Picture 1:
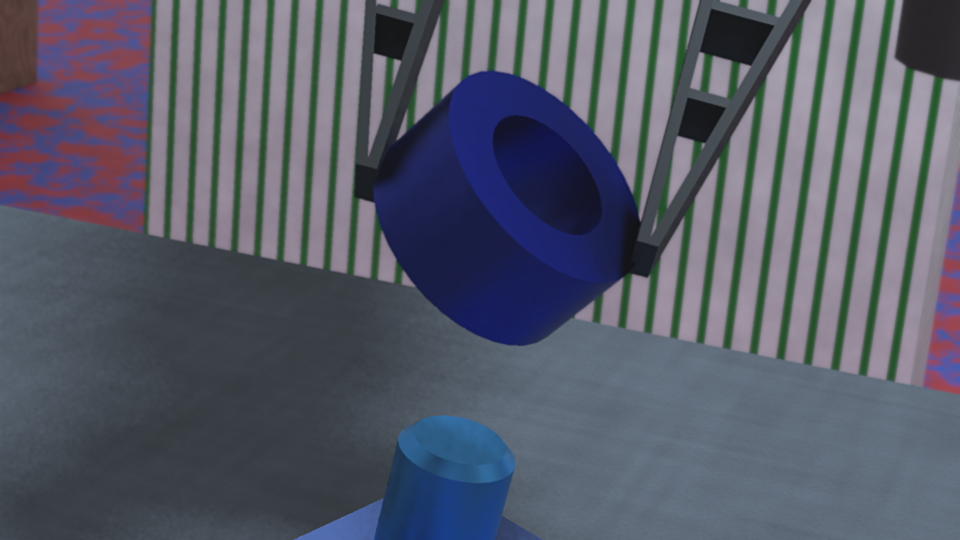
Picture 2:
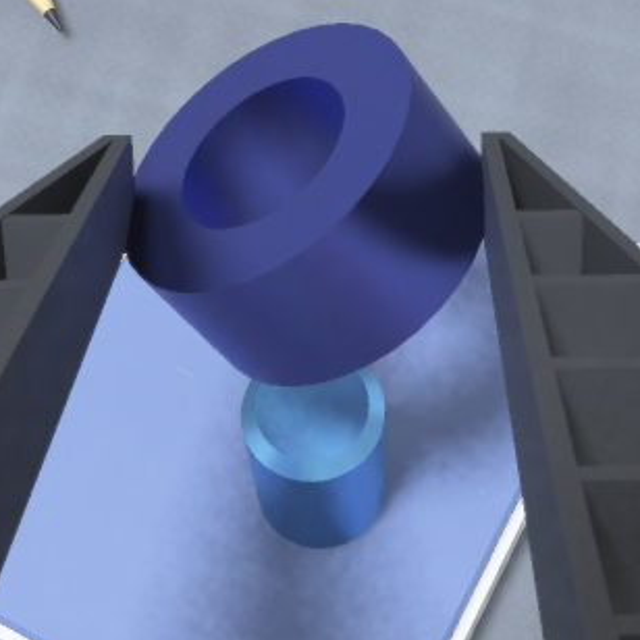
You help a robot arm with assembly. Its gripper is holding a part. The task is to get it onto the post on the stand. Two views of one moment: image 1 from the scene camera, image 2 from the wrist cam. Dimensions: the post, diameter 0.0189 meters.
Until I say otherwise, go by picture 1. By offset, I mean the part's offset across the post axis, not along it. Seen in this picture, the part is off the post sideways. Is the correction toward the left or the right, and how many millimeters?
Toward the right, 6 mm
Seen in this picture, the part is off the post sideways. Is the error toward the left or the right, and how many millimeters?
Toward the left, 6 mm
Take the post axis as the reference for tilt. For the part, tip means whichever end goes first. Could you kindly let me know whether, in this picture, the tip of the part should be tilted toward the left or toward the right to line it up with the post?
The tip should be tilted toward the right.
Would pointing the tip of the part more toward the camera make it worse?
No
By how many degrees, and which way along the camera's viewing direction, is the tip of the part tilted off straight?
17° away from the camera
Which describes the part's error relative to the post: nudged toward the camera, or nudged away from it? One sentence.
It's nudged toward the camera.
